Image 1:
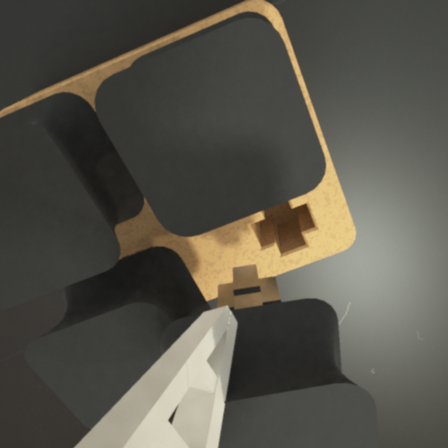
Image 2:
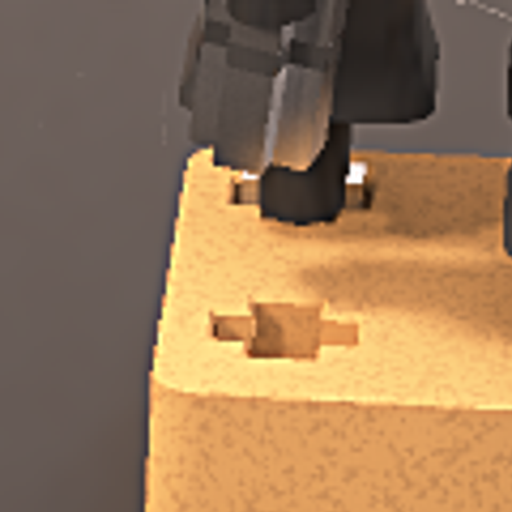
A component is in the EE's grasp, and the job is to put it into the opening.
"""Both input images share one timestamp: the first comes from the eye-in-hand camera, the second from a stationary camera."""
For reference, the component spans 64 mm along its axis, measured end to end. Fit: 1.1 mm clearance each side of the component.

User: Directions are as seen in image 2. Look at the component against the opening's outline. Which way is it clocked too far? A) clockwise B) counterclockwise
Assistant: A
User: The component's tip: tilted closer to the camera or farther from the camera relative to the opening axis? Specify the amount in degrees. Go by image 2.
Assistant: 5° farther
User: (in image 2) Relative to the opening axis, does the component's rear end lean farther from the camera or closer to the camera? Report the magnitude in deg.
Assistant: 5° closer
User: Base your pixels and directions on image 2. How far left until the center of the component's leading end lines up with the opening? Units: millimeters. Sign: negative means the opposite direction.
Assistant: -5
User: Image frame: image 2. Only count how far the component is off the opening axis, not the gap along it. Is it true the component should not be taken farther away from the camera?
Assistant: Yes
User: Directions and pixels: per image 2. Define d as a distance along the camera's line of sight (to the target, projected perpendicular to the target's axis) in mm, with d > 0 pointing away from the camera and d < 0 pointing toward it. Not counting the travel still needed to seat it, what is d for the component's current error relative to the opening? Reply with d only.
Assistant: 14
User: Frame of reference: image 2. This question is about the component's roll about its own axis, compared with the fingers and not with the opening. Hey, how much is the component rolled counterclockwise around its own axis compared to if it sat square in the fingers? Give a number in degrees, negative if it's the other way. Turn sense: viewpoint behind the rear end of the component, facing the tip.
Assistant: -16
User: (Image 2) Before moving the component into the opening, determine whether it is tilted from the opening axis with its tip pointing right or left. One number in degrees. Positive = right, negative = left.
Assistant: -5
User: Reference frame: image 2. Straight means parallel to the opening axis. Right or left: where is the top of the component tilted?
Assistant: right
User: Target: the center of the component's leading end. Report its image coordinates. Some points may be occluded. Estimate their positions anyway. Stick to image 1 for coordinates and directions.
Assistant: (248, 290)
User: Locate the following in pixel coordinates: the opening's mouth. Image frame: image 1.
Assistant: (283, 226)
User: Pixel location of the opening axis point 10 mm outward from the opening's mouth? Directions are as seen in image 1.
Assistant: (285, 242)
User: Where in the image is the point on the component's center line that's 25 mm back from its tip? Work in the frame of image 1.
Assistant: (253, 340)
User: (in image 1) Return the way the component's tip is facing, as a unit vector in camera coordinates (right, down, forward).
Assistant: [-0.13, -0.37, 0.92]
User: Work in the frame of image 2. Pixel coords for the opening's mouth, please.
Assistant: (286, 327)
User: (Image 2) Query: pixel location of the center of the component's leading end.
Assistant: (255, 146)
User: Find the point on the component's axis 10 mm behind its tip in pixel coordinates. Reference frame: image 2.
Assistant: (266, 74)
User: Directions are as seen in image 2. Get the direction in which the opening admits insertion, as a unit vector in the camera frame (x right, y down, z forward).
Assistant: [0.01, 0.83, 0.56]
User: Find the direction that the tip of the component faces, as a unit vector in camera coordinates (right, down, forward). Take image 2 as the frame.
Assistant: [-0.06, 0.76, 0.64]
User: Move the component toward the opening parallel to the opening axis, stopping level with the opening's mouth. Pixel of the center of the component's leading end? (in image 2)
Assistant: (247, 280)
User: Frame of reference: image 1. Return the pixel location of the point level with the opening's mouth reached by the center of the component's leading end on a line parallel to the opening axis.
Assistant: (247, 257)
